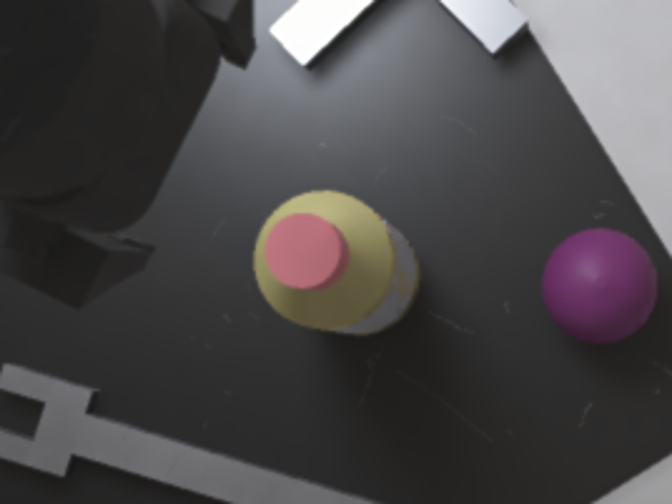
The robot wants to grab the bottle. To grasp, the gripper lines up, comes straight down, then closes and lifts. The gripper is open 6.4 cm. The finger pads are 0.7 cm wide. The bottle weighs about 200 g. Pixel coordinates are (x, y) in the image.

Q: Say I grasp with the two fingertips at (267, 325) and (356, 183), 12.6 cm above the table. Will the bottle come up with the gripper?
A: Yes.
